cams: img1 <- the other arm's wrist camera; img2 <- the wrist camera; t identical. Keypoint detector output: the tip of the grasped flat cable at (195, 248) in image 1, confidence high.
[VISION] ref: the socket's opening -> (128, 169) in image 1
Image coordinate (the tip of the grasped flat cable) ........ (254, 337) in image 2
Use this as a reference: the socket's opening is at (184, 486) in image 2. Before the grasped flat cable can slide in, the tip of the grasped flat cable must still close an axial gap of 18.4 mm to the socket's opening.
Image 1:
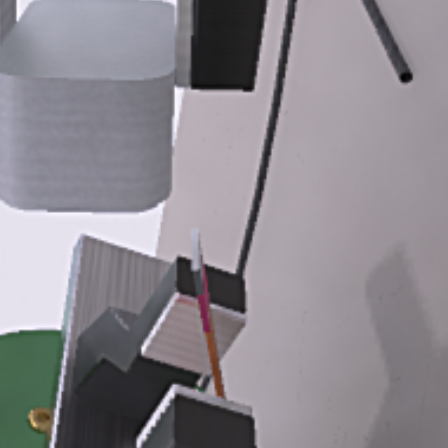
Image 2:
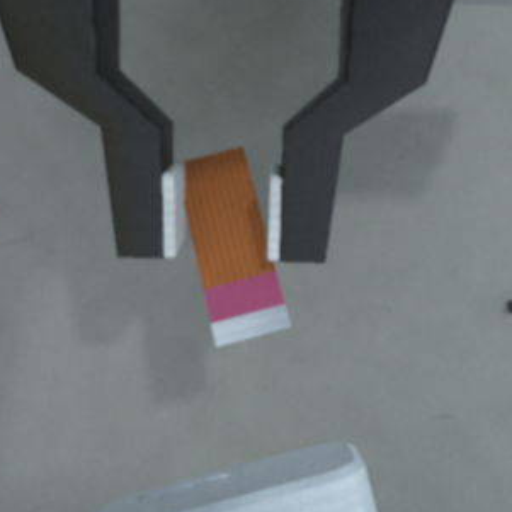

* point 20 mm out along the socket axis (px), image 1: (126, 311)
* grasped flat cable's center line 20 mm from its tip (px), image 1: (216, 367)
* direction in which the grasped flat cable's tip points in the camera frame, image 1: [-0.16, -0.95, -0.25]
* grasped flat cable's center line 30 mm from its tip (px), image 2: (214, 176)
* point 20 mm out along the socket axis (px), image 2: (154, 354)
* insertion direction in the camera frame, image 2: [0.25, 0.96, -0.12]
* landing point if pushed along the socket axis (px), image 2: (281, 447)
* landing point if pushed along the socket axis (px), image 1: (199, 129)

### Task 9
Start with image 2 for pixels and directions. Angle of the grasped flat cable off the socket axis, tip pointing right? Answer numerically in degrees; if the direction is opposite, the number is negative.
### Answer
-0.6

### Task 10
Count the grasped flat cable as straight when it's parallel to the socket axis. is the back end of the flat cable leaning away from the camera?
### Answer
yes

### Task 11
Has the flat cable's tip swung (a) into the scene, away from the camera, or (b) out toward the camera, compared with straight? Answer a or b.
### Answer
b

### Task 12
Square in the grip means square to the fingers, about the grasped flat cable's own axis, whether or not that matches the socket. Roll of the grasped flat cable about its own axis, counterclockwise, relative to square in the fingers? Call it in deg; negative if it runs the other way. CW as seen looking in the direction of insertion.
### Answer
-3.4

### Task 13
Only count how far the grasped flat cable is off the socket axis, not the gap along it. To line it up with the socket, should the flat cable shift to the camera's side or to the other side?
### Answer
the camera's side

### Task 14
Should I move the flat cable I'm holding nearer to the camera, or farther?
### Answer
I should move it nearer.
